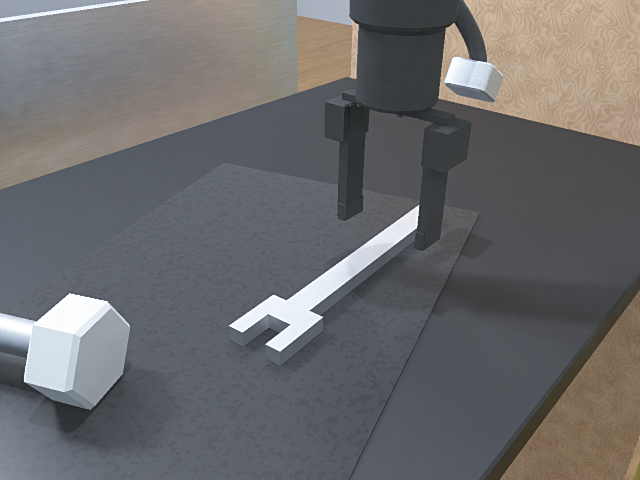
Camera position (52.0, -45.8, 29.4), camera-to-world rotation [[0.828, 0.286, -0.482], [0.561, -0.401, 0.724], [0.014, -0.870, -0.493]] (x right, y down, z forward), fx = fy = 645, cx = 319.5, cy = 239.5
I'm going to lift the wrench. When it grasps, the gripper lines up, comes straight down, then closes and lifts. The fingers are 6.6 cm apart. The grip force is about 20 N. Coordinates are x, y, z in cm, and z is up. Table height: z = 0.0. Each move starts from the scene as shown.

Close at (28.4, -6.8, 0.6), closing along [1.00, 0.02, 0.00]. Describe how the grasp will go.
It's held firmly, and lifts cleanly.

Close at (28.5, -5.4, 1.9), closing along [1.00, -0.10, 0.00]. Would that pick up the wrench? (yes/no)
no

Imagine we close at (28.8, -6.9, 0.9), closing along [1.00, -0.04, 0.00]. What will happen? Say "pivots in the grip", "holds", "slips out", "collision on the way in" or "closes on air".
holds

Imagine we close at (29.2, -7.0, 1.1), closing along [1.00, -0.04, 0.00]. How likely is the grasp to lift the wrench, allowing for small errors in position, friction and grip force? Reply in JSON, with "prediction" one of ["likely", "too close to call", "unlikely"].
{"prediction": "too close to call"}

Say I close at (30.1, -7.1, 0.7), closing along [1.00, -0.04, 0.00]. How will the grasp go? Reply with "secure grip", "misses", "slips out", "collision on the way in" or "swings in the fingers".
secure grip

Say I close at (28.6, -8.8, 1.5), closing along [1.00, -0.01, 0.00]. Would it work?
No

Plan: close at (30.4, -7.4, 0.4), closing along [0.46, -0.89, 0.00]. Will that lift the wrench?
No

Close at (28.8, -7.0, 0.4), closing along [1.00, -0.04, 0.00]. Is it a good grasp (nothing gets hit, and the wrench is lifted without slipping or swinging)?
Yes

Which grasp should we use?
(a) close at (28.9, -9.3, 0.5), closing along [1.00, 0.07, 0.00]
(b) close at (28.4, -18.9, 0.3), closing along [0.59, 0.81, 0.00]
(a)

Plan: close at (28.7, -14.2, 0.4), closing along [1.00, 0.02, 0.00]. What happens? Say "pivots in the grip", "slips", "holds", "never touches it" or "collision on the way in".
pivots in the grip

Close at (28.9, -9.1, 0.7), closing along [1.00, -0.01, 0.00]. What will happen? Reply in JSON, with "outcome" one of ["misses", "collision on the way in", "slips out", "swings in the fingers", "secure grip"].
{"outcome": "secure grip"}
